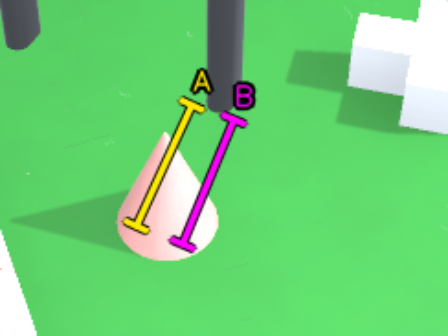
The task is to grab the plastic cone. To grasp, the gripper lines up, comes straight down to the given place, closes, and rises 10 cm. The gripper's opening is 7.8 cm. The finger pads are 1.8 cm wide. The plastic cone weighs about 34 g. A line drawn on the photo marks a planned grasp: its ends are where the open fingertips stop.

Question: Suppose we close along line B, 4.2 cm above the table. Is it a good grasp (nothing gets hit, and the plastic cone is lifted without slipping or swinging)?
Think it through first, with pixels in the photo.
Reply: Open fingertips: [182, 244] and [233, 119]
Way in: clear.
Between the pads: nothing. They close 0.6 cm to the side of it.
Answer: No
